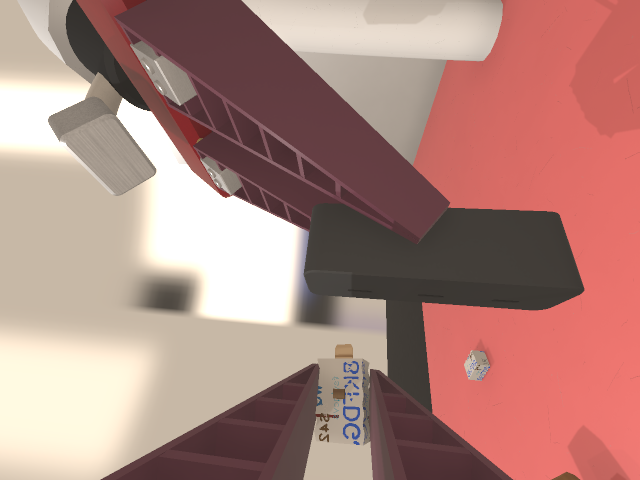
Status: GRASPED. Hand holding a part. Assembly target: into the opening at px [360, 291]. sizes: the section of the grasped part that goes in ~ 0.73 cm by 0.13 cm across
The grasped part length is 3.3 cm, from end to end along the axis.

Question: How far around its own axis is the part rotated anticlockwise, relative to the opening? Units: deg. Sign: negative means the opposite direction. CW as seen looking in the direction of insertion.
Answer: 14
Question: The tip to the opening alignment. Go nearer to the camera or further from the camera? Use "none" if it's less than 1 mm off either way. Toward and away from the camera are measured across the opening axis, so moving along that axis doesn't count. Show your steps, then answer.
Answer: Tip at (344, 344), opening at (360, 291)
Gap along the axis ≈ 11.3 mm
Pushed straight in, it lands at (345, 316)
Its miss has a component of 25.9 px further from the camera
Scale that way ≈ 0.75 px/mm
Offset = 25.9 / 0.75 = 34.5 mm
So: nearer
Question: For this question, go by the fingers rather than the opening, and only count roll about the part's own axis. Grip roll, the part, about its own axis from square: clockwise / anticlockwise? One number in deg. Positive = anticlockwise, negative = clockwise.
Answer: 14
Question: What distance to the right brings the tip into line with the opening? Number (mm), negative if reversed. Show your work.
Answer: Tip at (344, 344), opening at (360, 291)
Gap along the axis ≈ 11.3 mm
Pushed straight in, it lands at (345, 316)
Its miss has a component of 12.7 px to the left
Scale that way ≈ 2.71 px/mm
Offset = 12.7 / 2.71 = 4.7 mm
So: 4.7
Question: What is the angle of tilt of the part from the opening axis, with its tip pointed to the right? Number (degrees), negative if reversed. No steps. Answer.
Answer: -3
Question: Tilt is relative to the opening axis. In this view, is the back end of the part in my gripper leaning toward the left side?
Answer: No
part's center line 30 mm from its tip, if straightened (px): (338, 432)
